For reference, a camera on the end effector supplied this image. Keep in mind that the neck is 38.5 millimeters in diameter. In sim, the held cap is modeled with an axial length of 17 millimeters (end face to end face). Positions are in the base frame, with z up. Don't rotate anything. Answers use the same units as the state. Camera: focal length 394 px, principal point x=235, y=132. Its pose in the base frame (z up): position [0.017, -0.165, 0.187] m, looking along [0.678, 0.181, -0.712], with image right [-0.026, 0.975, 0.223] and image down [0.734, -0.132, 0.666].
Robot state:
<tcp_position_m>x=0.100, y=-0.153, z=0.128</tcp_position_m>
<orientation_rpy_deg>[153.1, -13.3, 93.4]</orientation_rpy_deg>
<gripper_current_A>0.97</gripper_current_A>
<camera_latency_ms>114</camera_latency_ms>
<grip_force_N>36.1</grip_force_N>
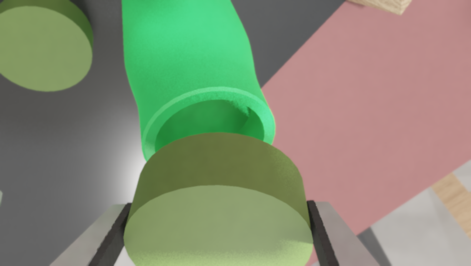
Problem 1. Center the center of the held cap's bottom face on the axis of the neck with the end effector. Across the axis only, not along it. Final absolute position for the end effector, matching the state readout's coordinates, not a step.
x=0.096, y=-0.153, z=0.128
